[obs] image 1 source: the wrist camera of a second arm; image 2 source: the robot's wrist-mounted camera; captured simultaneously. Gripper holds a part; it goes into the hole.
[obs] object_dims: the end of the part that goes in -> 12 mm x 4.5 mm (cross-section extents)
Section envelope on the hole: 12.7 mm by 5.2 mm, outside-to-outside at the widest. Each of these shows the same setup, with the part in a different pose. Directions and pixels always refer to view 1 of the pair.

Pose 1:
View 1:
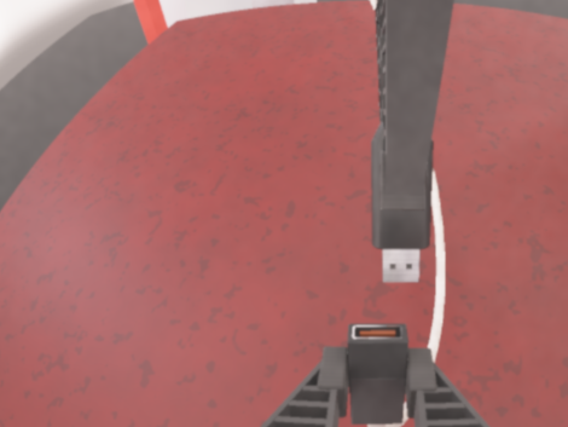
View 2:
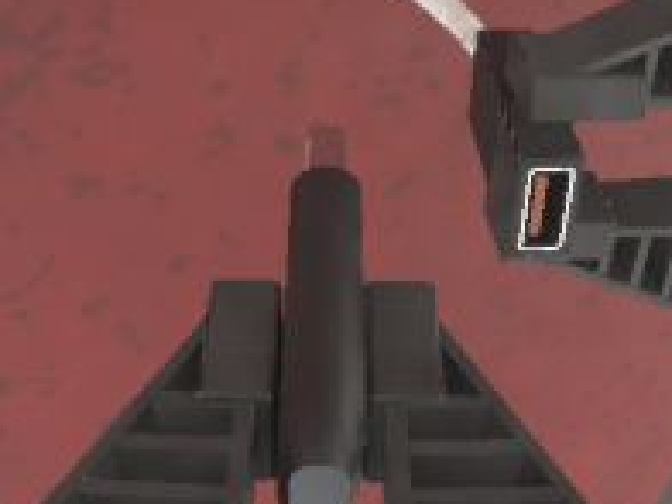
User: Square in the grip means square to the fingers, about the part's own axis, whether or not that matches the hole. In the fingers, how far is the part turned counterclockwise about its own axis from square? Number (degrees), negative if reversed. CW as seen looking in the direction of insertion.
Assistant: -2

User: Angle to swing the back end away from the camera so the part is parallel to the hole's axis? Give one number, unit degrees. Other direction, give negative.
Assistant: -4

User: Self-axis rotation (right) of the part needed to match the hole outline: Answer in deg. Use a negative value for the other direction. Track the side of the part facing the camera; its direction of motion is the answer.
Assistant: 2

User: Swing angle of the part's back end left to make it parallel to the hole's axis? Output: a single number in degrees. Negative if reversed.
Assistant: -1

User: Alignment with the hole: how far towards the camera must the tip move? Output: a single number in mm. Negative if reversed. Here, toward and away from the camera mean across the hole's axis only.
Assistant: 29

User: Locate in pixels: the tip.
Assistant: (400, 279)

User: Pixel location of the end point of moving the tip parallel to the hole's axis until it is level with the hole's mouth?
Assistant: (400, 280)

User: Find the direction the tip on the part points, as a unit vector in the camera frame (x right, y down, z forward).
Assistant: [0.01, 0.91, 0.41]

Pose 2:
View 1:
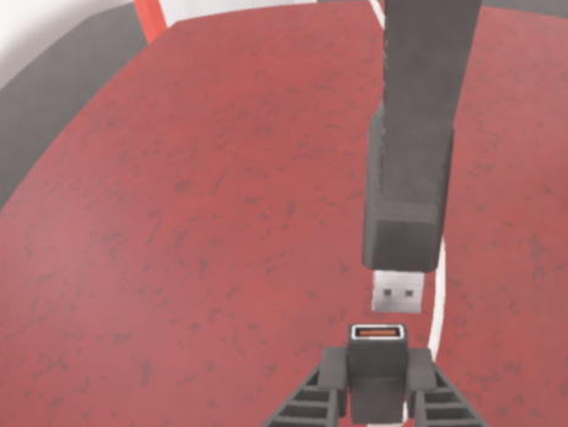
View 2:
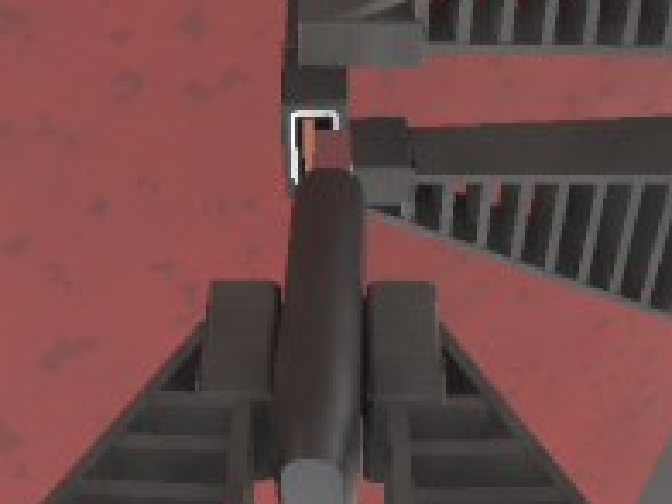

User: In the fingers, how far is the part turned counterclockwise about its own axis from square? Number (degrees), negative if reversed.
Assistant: 2

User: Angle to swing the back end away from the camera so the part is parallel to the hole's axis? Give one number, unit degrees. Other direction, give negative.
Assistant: -2

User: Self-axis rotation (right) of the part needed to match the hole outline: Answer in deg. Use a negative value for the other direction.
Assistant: 0

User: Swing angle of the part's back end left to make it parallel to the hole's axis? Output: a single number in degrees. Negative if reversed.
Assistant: 3

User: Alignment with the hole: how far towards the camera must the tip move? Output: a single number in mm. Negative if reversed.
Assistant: -2

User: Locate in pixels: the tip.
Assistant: (395, 308)

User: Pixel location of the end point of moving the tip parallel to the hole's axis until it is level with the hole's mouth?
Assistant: (394, 337)

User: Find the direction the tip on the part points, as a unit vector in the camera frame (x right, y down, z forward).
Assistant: [-0.06, 0.90, 0.43]

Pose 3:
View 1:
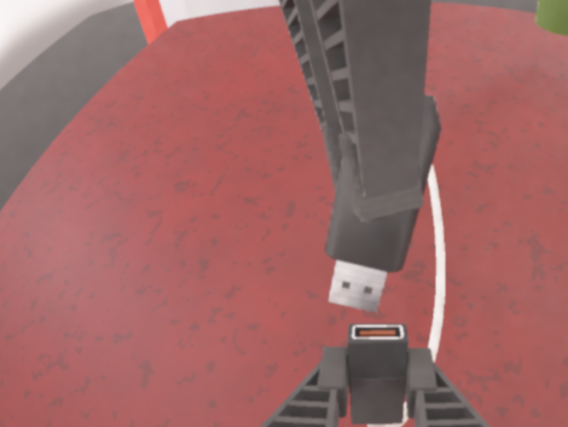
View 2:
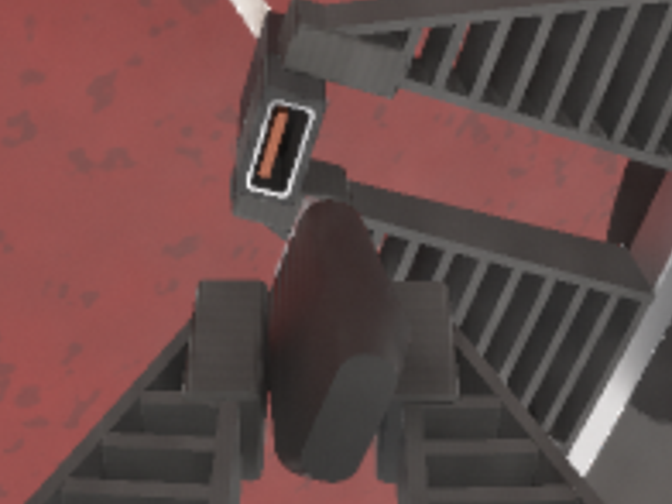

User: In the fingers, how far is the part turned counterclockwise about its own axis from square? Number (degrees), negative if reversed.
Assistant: -21

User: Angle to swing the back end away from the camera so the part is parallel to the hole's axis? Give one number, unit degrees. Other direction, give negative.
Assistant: -1

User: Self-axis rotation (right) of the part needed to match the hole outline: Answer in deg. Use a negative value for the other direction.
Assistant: 6

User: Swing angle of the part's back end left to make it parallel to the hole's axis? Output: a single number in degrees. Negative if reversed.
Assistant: 12

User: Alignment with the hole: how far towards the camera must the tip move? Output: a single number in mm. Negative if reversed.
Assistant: -5

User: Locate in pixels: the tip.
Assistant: (353, 303)

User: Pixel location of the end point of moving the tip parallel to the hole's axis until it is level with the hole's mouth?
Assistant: (354, 343)

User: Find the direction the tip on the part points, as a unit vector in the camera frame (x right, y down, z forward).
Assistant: [-0.22, 0.87, 0.44]

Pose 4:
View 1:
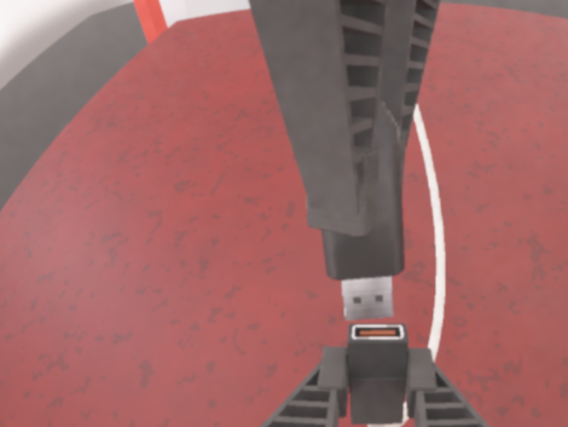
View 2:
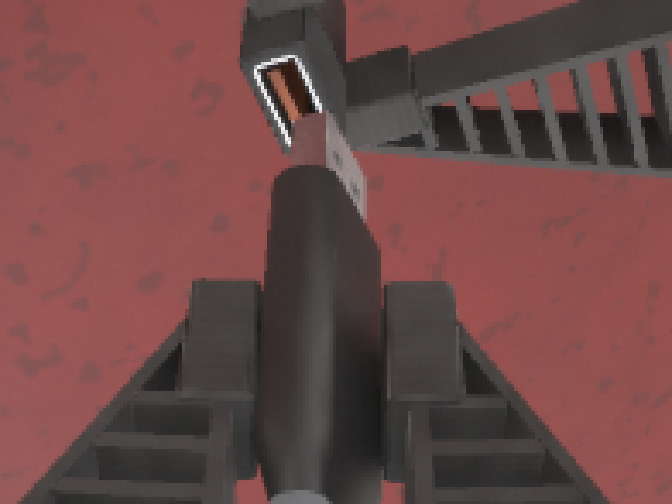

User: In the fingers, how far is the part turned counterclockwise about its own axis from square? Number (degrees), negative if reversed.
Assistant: 23

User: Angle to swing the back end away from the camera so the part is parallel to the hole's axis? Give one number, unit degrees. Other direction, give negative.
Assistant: -2

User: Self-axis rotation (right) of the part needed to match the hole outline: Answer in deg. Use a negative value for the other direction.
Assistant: -2

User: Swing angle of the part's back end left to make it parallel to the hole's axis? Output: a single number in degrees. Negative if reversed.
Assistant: -4

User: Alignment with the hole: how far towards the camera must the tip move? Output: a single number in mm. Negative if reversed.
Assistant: -4

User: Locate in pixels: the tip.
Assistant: (369, 314)

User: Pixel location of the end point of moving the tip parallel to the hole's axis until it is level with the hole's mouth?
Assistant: (369, 341)

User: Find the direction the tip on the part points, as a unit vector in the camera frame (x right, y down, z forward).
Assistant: [0.07, 0.90, 0.44]

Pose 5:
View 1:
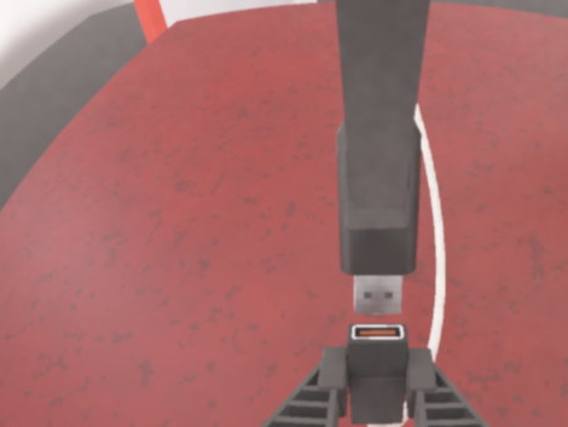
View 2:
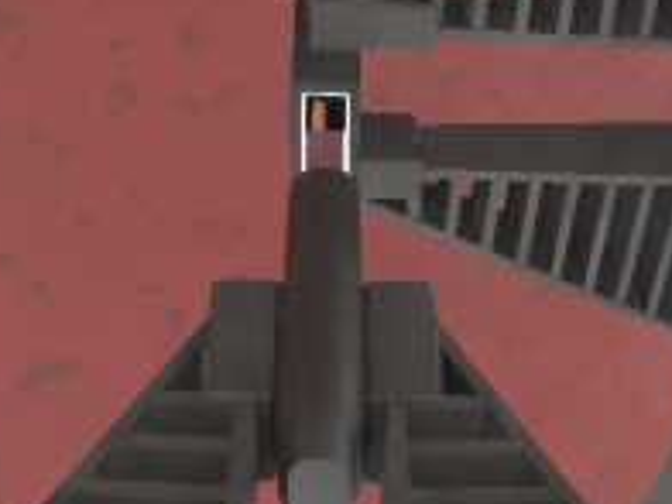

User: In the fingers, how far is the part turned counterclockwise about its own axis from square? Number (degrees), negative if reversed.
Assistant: 0

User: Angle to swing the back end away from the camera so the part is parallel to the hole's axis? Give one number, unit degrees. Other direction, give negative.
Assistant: 0

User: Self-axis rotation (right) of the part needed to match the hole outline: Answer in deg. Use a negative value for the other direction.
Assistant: 0

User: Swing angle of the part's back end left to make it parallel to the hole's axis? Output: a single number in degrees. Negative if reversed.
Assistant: 0

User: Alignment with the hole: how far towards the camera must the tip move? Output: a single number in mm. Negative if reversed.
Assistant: 0

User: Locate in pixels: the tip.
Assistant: (377, 309)

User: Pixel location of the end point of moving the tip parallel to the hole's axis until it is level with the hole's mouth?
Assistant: (377, 332)

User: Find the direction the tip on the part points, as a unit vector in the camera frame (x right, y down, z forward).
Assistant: [0.00, 0.88, 0.47]

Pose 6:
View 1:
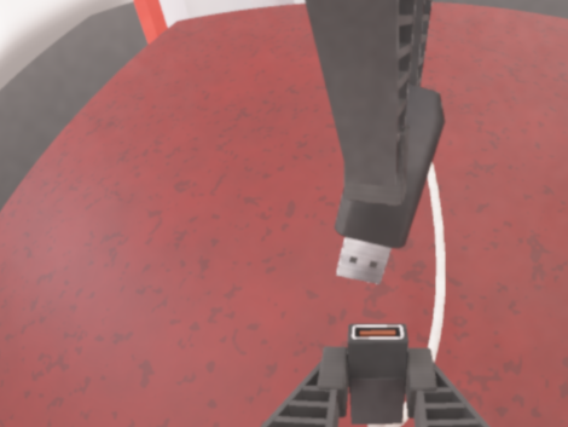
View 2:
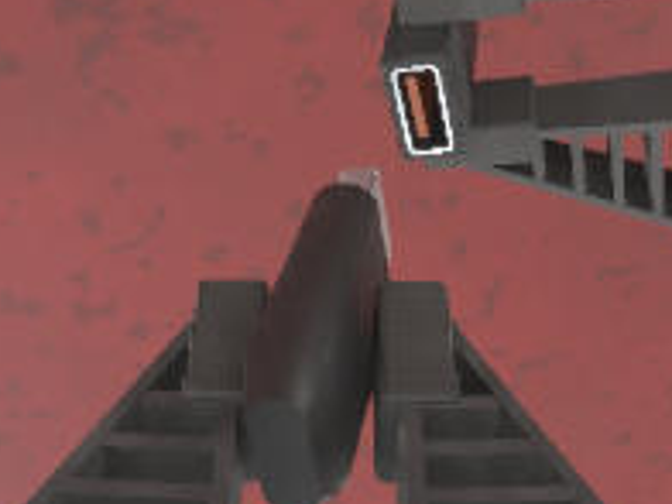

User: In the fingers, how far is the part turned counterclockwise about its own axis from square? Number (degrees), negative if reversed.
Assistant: 10

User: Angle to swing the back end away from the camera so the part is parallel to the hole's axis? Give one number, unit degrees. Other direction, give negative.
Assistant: 3

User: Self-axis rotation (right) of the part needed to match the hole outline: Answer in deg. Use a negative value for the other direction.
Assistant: 1

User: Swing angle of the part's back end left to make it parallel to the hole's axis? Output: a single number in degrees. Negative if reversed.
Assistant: 14

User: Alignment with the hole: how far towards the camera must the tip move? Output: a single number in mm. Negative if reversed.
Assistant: 7

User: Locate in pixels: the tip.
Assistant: (358, 276)

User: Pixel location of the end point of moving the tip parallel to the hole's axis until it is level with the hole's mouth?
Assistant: (359, 318)

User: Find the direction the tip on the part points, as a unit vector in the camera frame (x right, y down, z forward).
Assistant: [-0.25, 0.84, 0.49]
